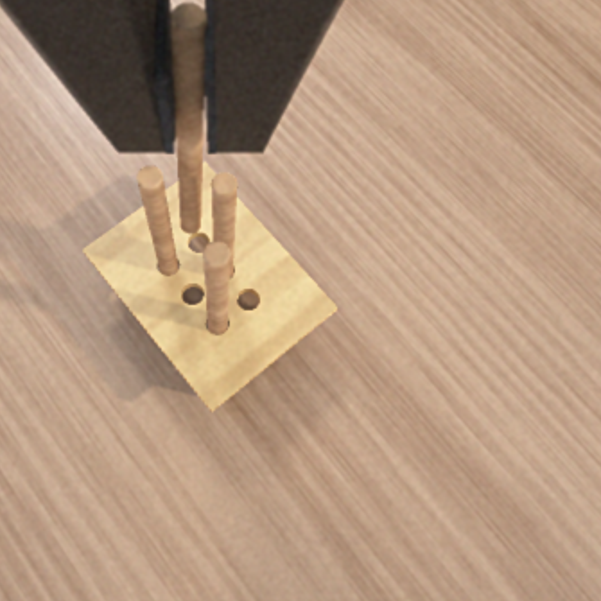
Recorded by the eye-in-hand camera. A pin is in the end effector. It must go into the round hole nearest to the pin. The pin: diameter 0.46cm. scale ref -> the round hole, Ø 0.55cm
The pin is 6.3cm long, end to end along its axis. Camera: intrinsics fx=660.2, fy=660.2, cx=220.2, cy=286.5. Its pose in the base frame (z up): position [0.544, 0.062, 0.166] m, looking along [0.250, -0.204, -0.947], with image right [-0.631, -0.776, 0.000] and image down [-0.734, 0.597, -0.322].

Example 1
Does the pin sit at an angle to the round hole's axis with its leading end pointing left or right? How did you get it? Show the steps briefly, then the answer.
Leading end at (190, 224)
50 mm back along its center line: (189, 78)
If it were straight, that would be at (175, 84)
The difference has a component of 13.7 px right
At about 6.84 px/mm, that's 13.7 / 6.84 = 2.0 mm
Its upper end leans asin(2.0 / 50) = 2° that way, so its leading end points left
=> left
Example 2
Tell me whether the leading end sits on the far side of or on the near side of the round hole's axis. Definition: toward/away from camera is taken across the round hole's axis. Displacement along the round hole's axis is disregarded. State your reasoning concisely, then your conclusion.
Leading end at (190, 224), round hole at (198, 242)
Gap along the axis ≈ 14.8 mm
Pushed straight in, it lands at (193, 250)
Its miss has a component of 7.3 px to the near side
Scale that way ≈ 3.87 px/mm
Offset = 7.3 / 3.87 = 1.9 mm
=> near side
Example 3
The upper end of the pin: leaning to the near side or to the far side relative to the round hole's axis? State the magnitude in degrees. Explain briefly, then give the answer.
If it were straight, the pin would be seen about 24° from end-on
It's seen about 25° from end-on
Its upper end leans 25 - 24 = 1° to the far side, so its leading end points to the near side
=> 1° to the far side
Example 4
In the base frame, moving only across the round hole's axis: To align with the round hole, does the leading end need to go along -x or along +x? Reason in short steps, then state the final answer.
Move right ≈ 1.5 mm, along [-0.55, -0.83, 0.00]
Move to the far side ≈ 1.9 mm, along [0.83, -0.55, 0.00]
x: 1.5 × -0.55 + 1.9 × 0.83 = 0.8 mm
=> +x
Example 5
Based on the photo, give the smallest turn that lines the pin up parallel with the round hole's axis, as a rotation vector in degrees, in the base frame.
[-2, 1, 0]
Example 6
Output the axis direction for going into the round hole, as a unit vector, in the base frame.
[0.00, 0.00, -1.00]
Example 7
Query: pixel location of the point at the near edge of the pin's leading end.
(191, 234)
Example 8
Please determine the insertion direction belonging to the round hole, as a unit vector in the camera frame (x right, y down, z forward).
[0.00, 0.32, 0.95]
